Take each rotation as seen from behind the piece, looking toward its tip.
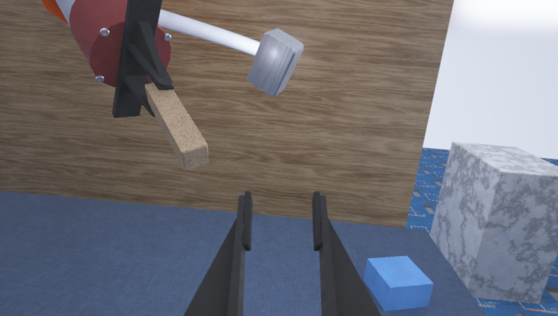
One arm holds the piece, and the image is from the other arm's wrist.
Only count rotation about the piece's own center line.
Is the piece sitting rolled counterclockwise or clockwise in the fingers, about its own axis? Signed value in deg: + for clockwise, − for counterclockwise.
18
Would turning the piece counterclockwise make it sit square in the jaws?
Yes
